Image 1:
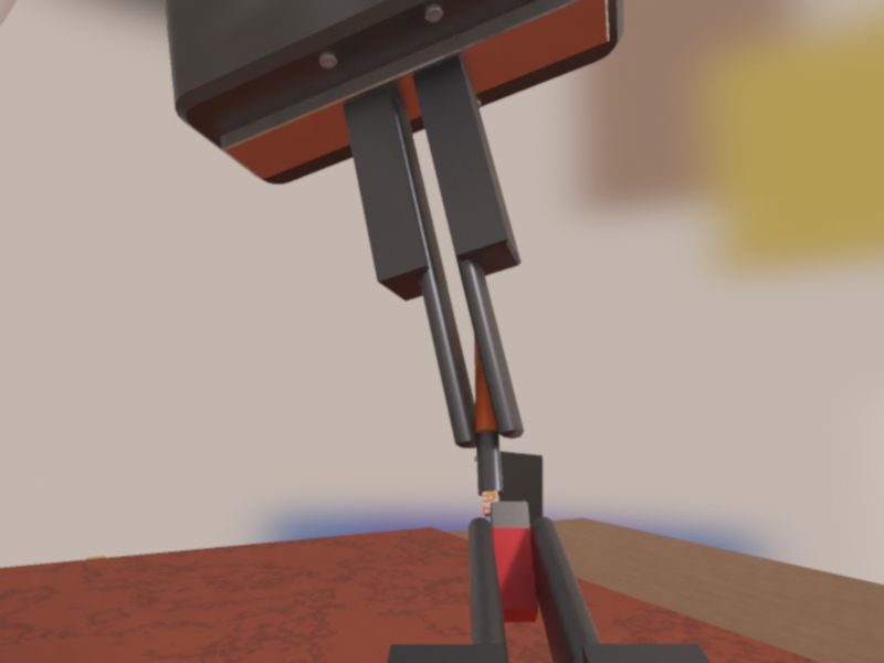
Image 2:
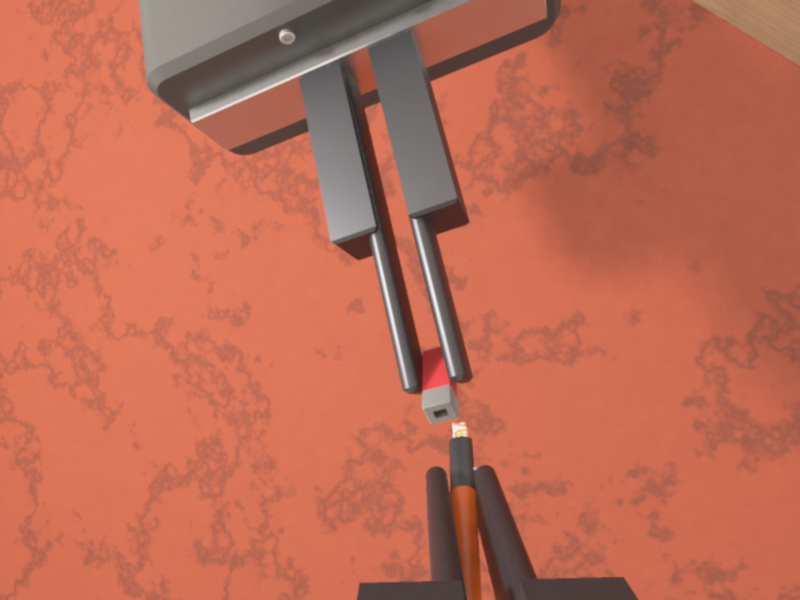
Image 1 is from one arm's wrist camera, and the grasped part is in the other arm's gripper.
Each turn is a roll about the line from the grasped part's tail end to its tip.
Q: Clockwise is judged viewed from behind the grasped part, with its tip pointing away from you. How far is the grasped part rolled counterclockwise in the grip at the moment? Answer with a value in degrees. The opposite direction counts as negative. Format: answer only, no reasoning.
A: +9
